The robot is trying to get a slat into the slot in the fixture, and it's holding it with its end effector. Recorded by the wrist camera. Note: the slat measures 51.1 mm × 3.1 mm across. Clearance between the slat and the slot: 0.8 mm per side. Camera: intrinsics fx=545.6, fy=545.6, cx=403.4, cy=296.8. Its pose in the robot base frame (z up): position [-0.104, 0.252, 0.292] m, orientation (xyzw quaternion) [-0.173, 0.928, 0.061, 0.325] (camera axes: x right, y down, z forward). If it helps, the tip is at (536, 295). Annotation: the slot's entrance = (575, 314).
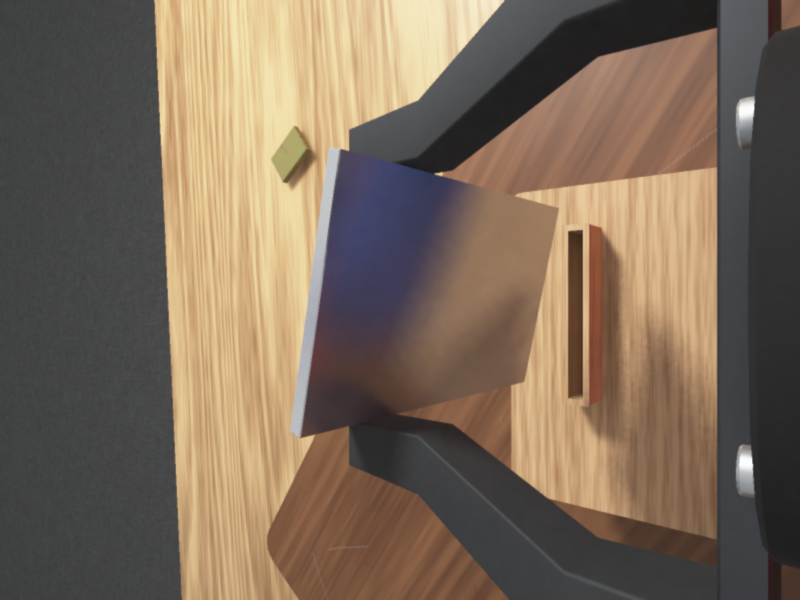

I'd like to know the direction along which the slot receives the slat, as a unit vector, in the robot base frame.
[0.00, 0.00, -1.00]
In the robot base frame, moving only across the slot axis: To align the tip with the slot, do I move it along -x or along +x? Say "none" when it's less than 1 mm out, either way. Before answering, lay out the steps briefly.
Move down in the image ≈ 6.0 mm, along [-0.40, 0.92, 0.00]
Move farther from the camera ≈ -3.7 mm, along [0.92, 0.40, 0.00]
x: 6.0 × -0.4 + -3.7 × 0.92 = -5.8 mm
Final answer: -x
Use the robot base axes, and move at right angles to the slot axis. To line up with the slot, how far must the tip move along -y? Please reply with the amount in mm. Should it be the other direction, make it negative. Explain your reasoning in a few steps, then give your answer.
Move down in the image ≈ 6.0 mm, along [-0.40, 0.92, 0.00]
Move farther from the camera ≈ -3.7 mm, along [0.92, 0.40, 0.00]
y: 6.0 × 0.92 + -3.7 × 0.4 = 4.0 mm
Final answer: -4.0
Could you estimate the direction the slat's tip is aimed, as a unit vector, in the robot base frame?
[-0.03, -0.02, -1.00]
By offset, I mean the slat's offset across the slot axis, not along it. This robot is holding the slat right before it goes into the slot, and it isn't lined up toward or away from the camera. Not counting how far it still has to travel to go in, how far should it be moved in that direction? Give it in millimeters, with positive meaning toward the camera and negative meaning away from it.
+3.7 mm
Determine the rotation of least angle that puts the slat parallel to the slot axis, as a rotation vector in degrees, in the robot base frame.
[1, -2, 0]
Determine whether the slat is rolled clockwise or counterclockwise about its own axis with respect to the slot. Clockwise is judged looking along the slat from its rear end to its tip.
clockwise
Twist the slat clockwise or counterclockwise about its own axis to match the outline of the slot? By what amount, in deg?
counterclockwise, 12°
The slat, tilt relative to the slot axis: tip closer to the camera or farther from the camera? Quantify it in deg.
closer, 2°
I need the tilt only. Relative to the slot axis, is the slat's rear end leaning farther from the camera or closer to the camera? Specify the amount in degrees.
farther, 2°
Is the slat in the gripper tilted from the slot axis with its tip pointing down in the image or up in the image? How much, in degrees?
0°
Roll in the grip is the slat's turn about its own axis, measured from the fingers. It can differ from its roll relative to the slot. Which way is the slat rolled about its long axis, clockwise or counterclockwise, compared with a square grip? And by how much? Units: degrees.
clockwise, 12°
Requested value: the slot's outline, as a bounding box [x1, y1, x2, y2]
[567, 229, 582, 400]
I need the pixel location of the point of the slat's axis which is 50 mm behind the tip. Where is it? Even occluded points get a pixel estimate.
(430, 296)
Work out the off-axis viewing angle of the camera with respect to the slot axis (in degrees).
21°
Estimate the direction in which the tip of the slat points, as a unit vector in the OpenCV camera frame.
[0.65, 0.00, 0.76]
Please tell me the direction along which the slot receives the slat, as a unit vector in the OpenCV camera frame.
[0.62, 0.00, 0.78]
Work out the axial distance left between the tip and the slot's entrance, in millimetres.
19.1 mm
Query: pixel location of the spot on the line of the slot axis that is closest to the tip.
(549, 316)
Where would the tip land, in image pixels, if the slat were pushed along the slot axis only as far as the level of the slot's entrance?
(563, 296)
